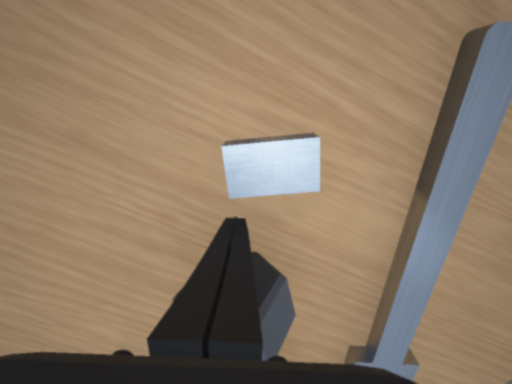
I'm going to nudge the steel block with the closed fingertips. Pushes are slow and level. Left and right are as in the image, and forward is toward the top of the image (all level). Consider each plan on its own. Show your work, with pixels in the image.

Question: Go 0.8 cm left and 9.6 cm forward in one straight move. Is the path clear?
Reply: Path of the gripper's tip: (235, 227) to (213, 49)
Height above the table: 0.7 cm to 0.7 cm
After 1.6 cm, a finger hits the steel block at (229, 197).
Answer: No

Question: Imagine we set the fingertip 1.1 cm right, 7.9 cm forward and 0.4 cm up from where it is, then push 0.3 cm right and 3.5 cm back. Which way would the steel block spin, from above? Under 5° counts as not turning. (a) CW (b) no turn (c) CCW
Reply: Center of mass: (271, 165)
Path: (252, 89) to (258, 159)
Looking along the push, its line passes 0.7 cm right of the center of mass.
Pushing on the right turns it counterclockwise.
Answer: c

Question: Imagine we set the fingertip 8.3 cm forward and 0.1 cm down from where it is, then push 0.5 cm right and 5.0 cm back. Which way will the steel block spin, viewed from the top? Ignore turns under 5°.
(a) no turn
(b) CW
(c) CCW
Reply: Center of mass: (271, 165)
Path: (230, 81) to (241, 177)
Looking along the push, its line passes 1.7 cm right of the center of mass.
Pushing on the right turns it counterclockwise.
Answer: c

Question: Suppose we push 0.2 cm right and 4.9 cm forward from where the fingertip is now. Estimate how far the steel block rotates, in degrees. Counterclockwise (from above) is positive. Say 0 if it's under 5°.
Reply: Center of mass: (271, 165)
Path: (235, 227) to (237, 149)
Looking along the push, its line passes 1.9 cm left of the center of mass.
Pushing on the left turns it clockwise.
Answer: -51

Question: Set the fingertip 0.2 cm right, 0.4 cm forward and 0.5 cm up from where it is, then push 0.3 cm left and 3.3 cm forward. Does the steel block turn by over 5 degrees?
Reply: Center of mass: (271, 165)
Path: (238, 225) to (231, 172)
Looking along the push, its line passes 2.2 cm left of the center of mass.
Pushing on the left turns it clockwise.
Answer: Yes.
